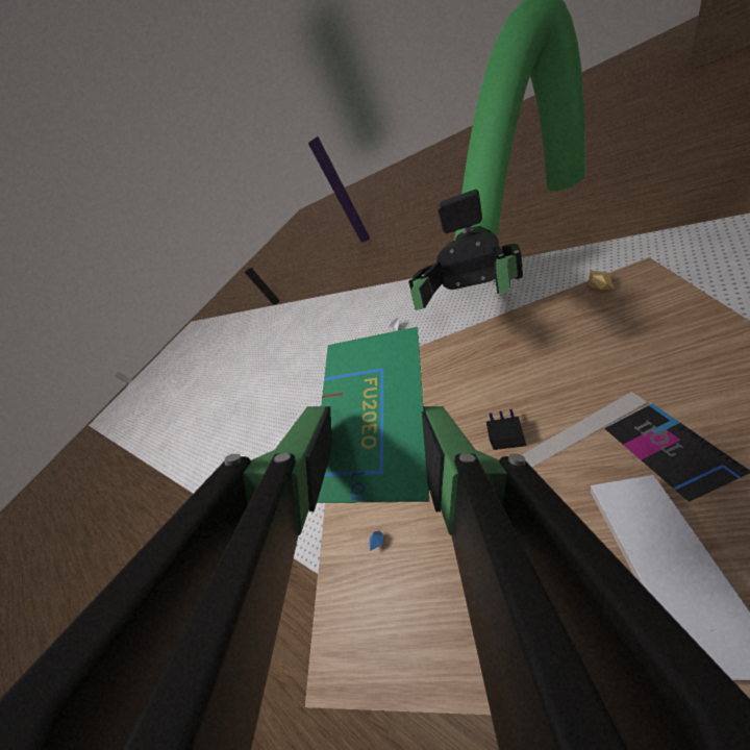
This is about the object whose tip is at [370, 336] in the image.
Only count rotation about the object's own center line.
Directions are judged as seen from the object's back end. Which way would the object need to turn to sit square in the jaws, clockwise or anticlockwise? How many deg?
Clockwise, 20 degrees

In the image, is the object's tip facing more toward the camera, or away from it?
Away

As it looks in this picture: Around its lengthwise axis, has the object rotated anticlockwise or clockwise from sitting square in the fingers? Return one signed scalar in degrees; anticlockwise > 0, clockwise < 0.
20

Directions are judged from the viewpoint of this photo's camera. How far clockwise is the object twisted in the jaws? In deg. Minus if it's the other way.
-20

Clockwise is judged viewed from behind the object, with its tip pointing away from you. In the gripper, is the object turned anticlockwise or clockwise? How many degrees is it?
Anticlockwise, 20 degrees
